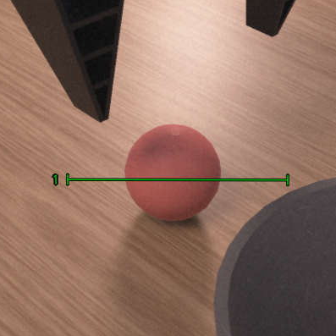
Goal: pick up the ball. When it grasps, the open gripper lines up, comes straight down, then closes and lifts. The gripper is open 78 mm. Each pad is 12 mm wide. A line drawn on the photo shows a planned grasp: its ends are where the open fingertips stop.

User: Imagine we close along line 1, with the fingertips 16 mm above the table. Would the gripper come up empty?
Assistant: No
